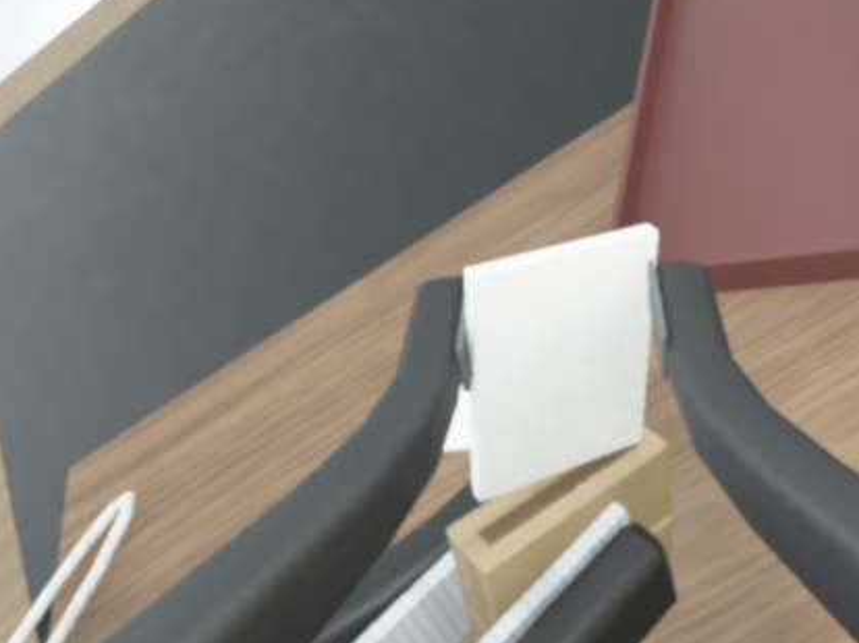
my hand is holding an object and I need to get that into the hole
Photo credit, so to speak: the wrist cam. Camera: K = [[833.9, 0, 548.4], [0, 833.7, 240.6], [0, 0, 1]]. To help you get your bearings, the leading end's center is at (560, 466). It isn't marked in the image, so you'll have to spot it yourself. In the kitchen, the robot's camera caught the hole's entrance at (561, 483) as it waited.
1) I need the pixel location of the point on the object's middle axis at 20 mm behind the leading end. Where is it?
(563, 337)
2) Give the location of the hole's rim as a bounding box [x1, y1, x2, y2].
[477, 431, 638, 542]
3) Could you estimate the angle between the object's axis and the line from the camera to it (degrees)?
48°
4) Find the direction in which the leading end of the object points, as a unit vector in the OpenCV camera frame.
[-0.01, 0.89, 0.45]
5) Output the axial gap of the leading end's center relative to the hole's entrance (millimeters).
3.0 mm
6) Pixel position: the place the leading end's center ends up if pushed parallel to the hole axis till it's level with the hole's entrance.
(562, 482)
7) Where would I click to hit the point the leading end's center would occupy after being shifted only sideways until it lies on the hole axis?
(559, 467)
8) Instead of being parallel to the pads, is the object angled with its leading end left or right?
left
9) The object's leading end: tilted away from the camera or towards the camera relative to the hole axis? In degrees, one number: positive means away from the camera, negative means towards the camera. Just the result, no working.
-4
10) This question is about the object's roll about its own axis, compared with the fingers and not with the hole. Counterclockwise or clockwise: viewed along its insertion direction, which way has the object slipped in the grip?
It has slipped counterclockwise in the grip.
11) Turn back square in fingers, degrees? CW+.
+30°
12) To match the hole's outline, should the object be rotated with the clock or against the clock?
against
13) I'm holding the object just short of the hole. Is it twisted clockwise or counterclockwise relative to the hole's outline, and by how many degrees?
Clockwise, 8 degrees.
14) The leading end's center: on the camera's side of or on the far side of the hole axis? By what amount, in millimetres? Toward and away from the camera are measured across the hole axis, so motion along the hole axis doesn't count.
far side, 0.1 mm
